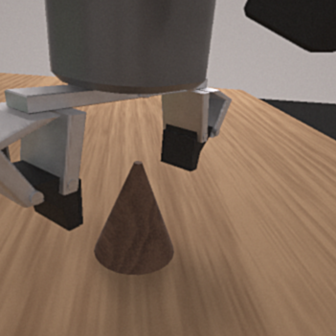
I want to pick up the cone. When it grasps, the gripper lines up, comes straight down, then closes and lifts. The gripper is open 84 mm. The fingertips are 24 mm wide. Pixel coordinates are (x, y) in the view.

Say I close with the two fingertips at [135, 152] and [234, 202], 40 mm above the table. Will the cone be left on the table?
Yes
